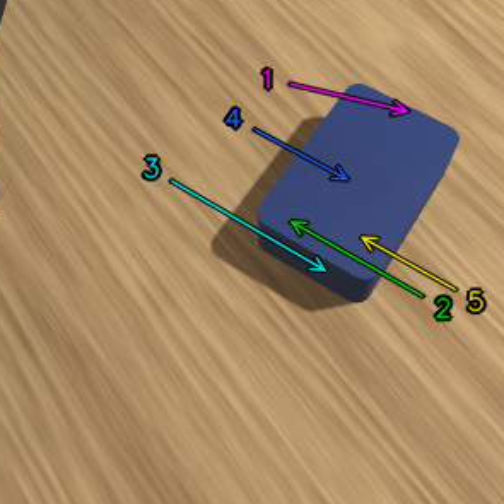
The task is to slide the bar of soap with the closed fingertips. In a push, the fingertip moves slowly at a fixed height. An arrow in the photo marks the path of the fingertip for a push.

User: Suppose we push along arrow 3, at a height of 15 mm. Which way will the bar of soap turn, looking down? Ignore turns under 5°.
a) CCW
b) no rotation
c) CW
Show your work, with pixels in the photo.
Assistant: The push goes from [171, 181] to [324, 269].
In the photo, it goes mostly right.
The center of mass is at [357, 188].
The push's line passes below the center of mass.
Pushing right, below the center of mass, turns it counterclockwise.
Answer: a
